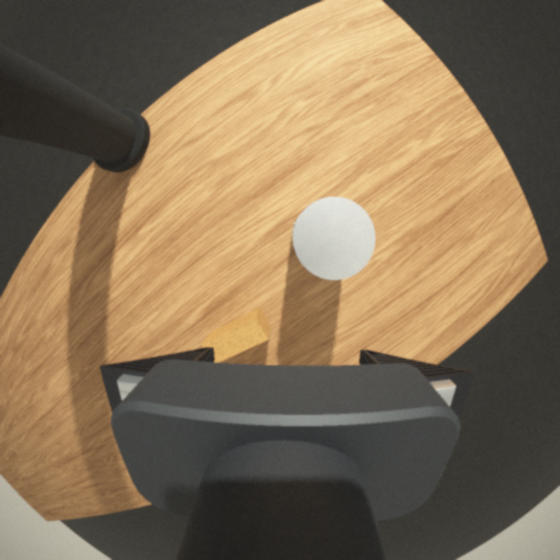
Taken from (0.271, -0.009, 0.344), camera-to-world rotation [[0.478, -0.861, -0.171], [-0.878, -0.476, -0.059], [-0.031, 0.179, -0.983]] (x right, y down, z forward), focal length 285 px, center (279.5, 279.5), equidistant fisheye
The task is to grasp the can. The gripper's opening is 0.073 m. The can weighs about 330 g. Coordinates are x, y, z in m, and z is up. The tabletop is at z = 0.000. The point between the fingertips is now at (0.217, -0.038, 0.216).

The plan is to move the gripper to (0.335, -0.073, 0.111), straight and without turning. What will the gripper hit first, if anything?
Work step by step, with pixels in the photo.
Path of the gripper's tip: (286, 356) to (390, 201)
Height above the table: 0.216 m to 0.111 m
After 0.146 m, a finger hits the can at (340, 211).
Answer: The can

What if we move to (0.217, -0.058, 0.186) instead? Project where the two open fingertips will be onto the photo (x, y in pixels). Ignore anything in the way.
(256, 348) and (374, 348)

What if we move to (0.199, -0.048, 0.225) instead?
(213, 396) and (358, 398)

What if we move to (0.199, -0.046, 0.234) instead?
(204, 405) and (358, 408)

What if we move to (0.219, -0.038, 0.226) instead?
(211, 359) and (366, 361)
